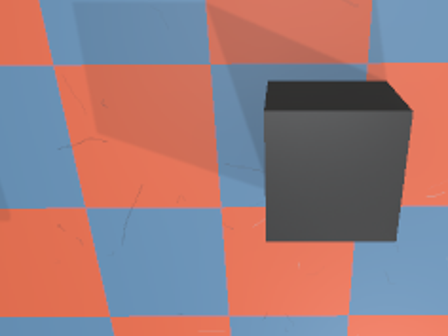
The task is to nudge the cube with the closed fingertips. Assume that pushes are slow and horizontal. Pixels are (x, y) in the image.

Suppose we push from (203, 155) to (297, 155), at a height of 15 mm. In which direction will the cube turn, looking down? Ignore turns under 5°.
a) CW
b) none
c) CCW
b
